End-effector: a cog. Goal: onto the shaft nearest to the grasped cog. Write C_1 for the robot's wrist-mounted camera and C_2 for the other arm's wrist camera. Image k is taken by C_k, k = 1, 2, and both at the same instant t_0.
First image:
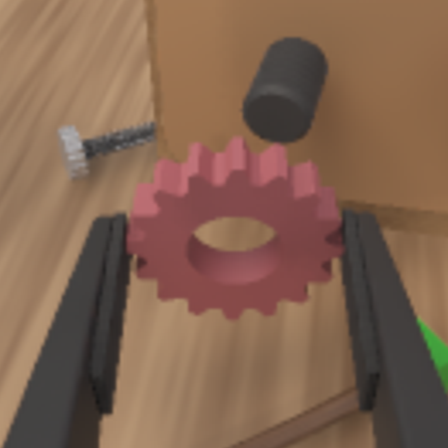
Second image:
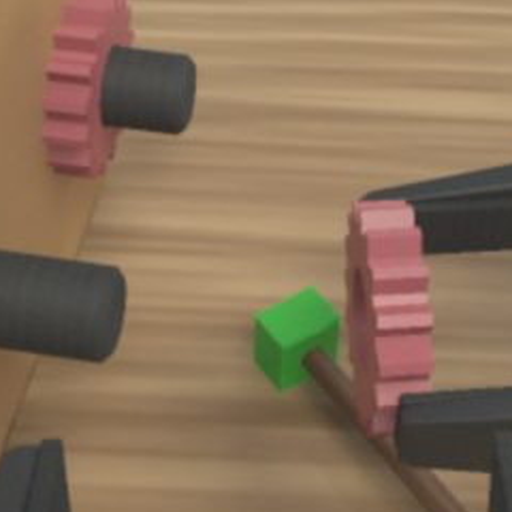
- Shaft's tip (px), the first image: (275, 118)
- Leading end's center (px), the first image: (234, 219)
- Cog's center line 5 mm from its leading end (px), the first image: (234, 241)
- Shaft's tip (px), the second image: (116, 315)
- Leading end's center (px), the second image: (360, 318)
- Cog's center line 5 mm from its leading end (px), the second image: (395, 316)
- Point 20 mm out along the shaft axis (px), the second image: (254, 335)
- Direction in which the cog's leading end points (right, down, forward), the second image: [-0.99, 0.04, -0.10]
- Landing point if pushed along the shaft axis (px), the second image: (117, 284)
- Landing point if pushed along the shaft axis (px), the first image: (282, 97)
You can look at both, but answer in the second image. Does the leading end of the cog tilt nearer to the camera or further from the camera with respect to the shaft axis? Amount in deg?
Nearer, 10 degrees
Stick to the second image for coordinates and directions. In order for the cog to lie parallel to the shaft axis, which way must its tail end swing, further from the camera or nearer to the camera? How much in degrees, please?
Nearer, 10 degrees
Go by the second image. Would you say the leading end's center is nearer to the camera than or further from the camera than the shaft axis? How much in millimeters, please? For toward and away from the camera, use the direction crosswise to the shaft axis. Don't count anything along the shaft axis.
Nearer, 3.2 mm
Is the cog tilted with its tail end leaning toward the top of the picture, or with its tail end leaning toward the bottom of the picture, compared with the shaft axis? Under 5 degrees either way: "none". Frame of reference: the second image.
Up
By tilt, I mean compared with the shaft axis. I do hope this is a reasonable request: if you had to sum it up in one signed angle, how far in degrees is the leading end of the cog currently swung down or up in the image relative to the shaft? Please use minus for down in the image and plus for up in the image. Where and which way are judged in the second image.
-11°
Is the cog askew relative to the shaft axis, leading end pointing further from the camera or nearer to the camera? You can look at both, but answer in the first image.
Further
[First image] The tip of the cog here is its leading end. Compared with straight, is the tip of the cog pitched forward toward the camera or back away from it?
The tip is pitched back away from the camera.
